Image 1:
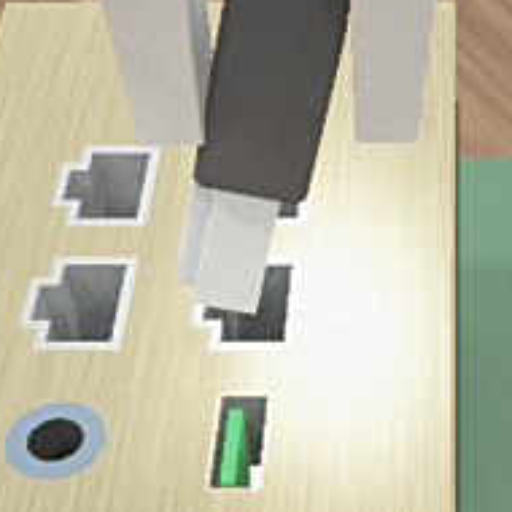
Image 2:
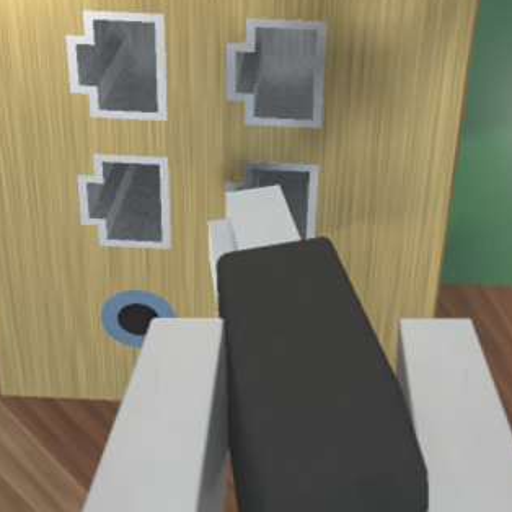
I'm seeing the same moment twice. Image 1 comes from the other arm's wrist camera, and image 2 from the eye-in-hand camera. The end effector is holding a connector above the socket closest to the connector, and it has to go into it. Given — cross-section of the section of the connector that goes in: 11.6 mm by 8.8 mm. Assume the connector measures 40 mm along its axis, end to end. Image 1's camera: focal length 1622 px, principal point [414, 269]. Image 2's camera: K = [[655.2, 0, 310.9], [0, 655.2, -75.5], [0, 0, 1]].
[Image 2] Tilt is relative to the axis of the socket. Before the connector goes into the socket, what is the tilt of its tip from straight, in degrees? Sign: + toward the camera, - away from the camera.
-14°

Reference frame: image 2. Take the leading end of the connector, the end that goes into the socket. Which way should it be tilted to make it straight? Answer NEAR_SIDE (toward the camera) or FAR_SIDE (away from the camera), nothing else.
NEAR_SIDE

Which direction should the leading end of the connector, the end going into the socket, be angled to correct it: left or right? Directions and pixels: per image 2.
right

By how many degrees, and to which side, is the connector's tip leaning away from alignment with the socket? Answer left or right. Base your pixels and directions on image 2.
13 degrees, left

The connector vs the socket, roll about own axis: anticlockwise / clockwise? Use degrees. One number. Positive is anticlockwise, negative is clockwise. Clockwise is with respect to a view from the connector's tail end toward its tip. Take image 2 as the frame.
3

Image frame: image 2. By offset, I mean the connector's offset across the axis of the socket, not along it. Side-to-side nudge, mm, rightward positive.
2.9 mm

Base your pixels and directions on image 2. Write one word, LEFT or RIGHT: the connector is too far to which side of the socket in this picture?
LEFT

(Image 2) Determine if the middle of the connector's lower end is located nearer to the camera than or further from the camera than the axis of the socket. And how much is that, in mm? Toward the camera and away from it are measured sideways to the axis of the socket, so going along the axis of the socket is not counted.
0.5 mm further
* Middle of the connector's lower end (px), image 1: [226, 280]
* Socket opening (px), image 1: [256, 302]
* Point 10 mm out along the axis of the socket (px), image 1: [249, 236]
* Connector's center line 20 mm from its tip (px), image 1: [260, 119]
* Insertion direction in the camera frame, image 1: [0.01, 0.72, 0.70]
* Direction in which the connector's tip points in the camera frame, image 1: [-0.23, 0.83, 0.50]
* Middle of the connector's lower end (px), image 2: [253, 232]
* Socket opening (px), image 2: [279, 209]
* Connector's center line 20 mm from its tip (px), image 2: [286, 350]
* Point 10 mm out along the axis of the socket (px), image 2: [274, 273]
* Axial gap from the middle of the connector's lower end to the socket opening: 3.8 mm
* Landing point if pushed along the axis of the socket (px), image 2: [256, 210]
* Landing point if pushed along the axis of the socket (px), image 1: [230, 304]
